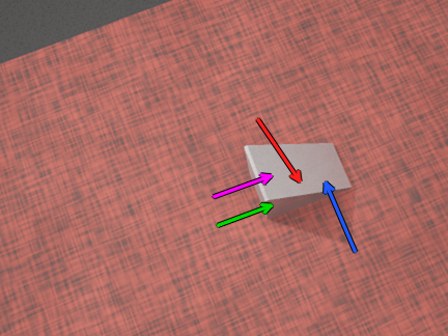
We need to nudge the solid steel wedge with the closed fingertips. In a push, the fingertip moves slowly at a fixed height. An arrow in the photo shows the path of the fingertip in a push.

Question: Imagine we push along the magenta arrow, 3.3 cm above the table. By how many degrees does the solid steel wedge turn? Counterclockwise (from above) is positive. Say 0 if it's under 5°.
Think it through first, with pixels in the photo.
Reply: The push goes from [214, 196] to [270, 176].
In the photo, it goes mostly right.
The center of mass is at [288, 178]. Projected to the push's height, it's at [289, 169].
The push's line passes through the center of mass.
Pushing right, through the center of mass, slides it with almost no turn.
Answer: 0
